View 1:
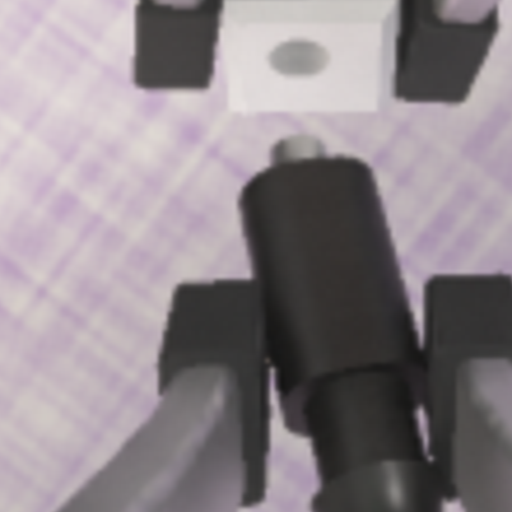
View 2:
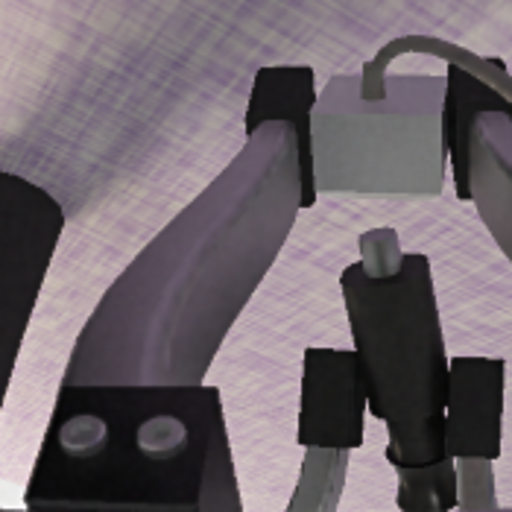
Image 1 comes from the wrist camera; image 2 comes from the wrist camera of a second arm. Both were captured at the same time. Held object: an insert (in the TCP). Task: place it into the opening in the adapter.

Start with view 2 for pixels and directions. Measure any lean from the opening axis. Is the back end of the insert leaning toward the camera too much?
Yes
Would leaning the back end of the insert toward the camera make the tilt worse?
Yes
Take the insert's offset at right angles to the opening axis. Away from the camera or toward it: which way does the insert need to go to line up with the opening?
toward
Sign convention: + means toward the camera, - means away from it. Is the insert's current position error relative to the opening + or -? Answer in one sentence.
The error is -.
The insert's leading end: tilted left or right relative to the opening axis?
left
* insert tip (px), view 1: (296, 152)
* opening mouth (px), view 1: (299, 59)
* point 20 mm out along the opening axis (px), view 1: (300, 192)
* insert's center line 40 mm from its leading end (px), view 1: (364, 433)
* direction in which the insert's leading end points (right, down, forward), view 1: [-0.20, -0.86, 0.47]
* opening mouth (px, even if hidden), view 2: (375, 182)
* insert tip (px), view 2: (377, 234)
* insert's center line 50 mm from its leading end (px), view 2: (423, 456)
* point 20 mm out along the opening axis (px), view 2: (378, 281)
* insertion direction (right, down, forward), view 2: [-0.03, -0.94, -0.34]
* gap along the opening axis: 0.0119 m
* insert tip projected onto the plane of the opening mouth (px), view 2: (375, 175)
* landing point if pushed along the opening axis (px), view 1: (295, 75)
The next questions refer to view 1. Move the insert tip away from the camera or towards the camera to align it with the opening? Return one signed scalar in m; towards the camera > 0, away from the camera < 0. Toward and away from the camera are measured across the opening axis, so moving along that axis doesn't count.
0.0035
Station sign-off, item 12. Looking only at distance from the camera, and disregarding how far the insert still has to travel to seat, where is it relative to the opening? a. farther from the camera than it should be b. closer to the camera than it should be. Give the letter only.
a
